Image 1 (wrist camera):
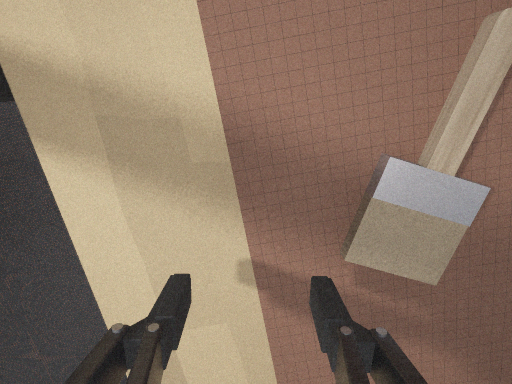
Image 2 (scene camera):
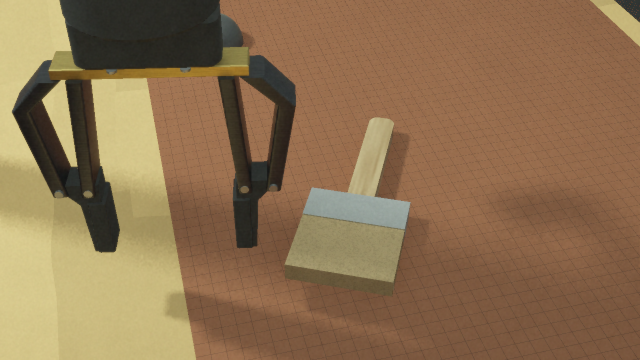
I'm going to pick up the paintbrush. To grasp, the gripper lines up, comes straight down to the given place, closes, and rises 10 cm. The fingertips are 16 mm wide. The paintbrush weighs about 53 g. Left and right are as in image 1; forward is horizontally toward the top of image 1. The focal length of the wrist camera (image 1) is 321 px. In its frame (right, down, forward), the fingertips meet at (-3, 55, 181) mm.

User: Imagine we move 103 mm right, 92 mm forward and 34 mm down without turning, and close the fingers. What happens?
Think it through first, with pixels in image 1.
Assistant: Open fingertips: (370, 115) and (485, 118)
Their height above the table: 5 mm
Way in: clear.
The fingers overlap it by 7 mm from their tips.
Width at the pads: 18 mm
Once gripped, the pads press on it head-on.
Weight: about 53 g
Center of mass: (427, 185), 43 mm horizontally from the middle of where it's gripped
The pads can hold that.
Answer: It's held firmly, and lifts cleanly.

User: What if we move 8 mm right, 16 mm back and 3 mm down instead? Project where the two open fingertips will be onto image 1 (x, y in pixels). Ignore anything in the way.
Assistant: (207, 307) and (321, 309)
